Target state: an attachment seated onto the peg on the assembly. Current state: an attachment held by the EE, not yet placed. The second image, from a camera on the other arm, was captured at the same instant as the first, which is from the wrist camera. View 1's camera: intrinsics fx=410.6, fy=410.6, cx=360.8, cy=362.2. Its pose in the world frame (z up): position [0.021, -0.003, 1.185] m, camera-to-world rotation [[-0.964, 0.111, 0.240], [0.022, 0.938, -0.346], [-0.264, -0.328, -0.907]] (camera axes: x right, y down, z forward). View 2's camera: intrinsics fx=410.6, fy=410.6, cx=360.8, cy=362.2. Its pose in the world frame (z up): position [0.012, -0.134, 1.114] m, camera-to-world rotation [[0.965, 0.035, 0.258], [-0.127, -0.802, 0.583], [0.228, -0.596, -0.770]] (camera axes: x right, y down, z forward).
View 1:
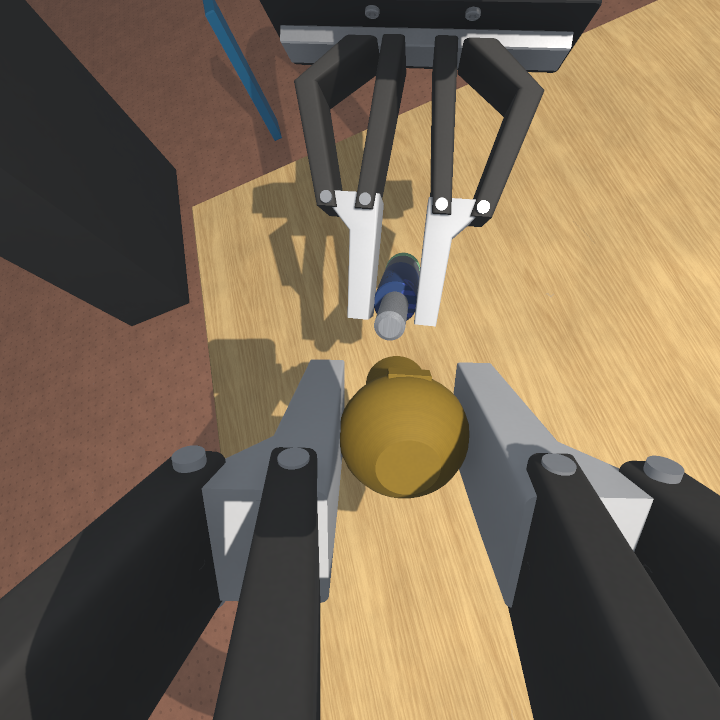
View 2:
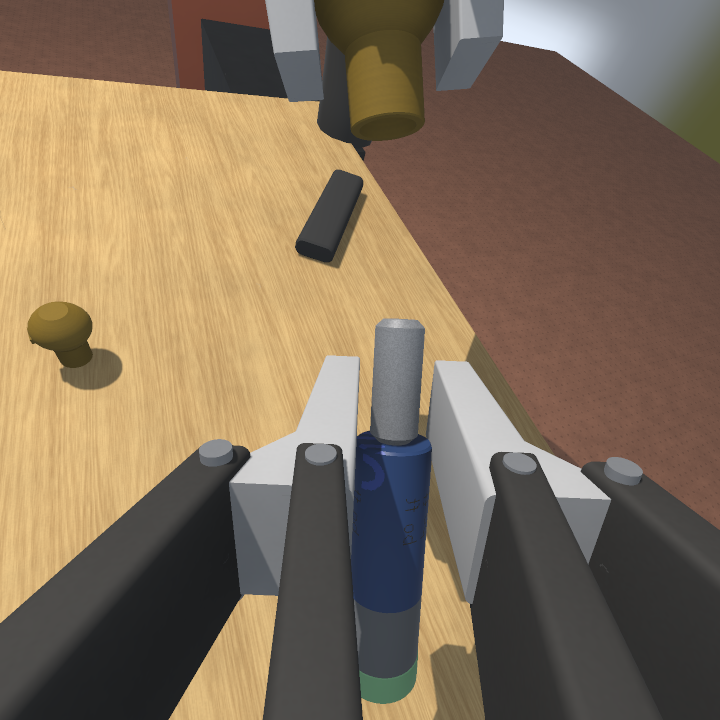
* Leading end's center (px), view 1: x=395, y=382
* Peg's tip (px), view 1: x=389, y=327
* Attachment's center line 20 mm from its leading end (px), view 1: x=400, y=419
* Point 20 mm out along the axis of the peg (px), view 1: x=384, y=349
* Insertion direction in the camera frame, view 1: [0.15, -0.43, 0.89]
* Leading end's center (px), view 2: x=387, y=128
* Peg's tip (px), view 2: x=400, y=319
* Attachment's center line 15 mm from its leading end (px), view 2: x=382, y=54
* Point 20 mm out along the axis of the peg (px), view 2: x=405, y=233
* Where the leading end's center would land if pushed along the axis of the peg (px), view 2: x=377, y=318
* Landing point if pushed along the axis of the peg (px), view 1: x=403, y=328
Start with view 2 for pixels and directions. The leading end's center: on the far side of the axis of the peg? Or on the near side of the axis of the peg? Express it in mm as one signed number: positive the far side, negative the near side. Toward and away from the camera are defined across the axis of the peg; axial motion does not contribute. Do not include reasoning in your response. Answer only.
-0.5
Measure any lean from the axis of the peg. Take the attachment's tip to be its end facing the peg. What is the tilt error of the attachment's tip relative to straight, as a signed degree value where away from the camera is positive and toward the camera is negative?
+4°
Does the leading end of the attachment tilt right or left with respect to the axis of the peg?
Right
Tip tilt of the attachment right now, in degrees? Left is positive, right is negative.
-7°
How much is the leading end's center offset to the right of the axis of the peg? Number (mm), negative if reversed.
-5.5
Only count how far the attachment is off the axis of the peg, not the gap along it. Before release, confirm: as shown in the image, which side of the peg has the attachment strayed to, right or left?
Left
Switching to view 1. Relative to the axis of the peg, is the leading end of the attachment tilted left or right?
Left
